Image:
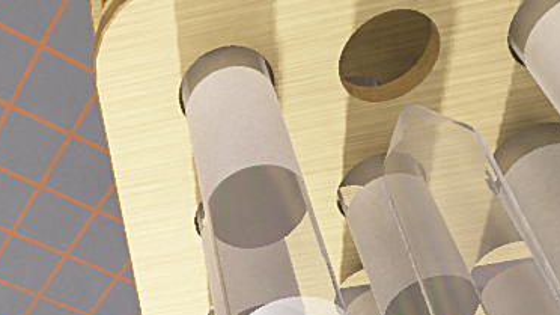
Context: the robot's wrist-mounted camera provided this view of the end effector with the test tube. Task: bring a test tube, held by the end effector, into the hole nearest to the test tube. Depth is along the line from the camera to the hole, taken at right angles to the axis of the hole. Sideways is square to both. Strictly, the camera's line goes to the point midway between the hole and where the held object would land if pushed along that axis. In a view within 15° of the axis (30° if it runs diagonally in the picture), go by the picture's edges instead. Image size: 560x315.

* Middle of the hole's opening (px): (388, 57)
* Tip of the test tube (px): (411, 115)
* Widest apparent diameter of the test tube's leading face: 26 px
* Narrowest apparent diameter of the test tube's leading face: 18 px
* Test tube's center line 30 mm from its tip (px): (470, 249)
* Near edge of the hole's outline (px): (369, 19)
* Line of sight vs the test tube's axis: 37°
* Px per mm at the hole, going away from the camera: 5.5
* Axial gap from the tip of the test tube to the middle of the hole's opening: 12.6 mm
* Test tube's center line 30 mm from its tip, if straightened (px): (476, 243)
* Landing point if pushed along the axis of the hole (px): (389, 72)
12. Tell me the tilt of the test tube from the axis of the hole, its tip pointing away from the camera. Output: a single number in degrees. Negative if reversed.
-1
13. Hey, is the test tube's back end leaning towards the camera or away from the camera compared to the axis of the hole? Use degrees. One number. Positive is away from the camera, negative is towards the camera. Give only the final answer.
1
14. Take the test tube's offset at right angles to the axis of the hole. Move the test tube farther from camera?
No
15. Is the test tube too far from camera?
Yes
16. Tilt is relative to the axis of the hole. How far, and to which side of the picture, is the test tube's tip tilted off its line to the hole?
2° to the right
